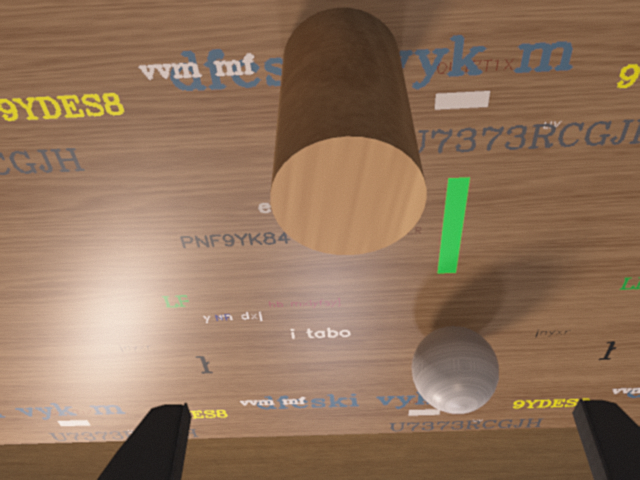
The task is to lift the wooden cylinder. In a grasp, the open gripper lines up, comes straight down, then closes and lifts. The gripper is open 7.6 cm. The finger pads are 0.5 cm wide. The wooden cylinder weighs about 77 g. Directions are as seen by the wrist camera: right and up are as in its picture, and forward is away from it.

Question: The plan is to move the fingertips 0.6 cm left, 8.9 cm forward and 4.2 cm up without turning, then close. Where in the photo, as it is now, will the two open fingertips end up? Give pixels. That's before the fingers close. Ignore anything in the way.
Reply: [229, 214] and [449, 211]

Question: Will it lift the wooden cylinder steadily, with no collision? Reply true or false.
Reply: false
